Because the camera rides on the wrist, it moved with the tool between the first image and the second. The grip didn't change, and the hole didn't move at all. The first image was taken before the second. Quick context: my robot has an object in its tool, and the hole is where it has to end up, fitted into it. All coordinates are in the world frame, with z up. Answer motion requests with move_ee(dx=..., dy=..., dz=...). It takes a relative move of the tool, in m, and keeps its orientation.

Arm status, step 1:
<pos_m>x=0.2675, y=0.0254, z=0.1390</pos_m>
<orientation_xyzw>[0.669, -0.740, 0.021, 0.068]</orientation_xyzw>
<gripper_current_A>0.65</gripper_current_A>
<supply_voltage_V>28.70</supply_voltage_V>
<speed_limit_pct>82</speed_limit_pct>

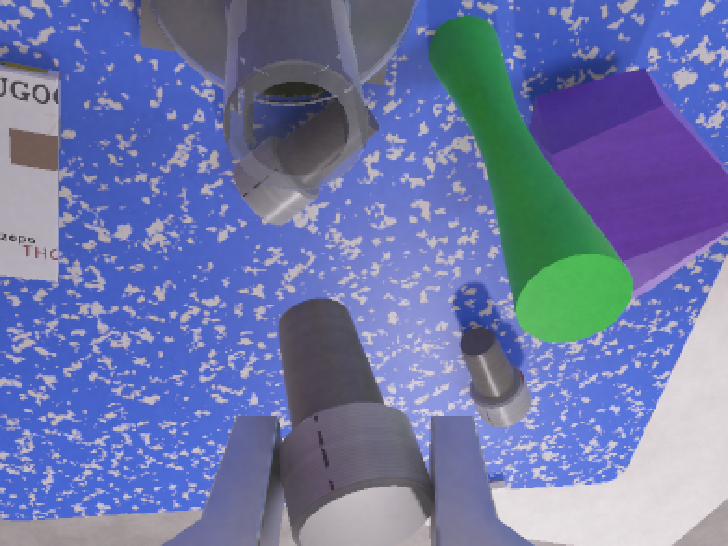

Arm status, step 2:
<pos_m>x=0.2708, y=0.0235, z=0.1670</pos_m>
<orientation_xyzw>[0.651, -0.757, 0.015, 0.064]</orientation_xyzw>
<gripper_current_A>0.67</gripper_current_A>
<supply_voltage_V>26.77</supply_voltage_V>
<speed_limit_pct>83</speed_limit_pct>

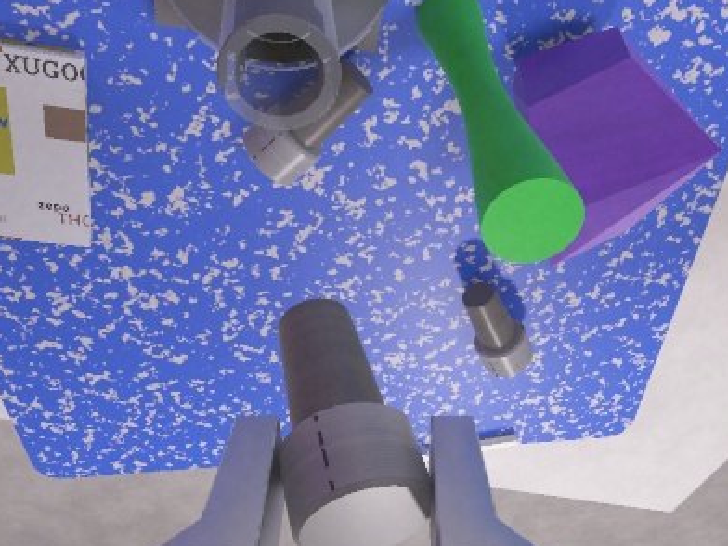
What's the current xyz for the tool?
x=0.2708, y=0.0235, z=0.1670
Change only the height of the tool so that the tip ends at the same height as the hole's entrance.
move_ee(dx=0.0000, dy=0.0000, dz=-0.0352)
